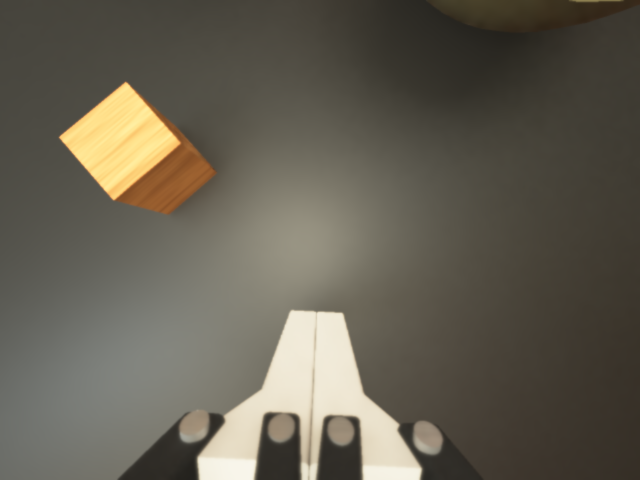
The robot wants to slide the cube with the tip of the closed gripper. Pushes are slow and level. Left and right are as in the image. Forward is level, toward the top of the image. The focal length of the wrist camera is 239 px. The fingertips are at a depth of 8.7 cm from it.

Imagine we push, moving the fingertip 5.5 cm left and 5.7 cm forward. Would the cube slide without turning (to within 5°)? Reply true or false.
true
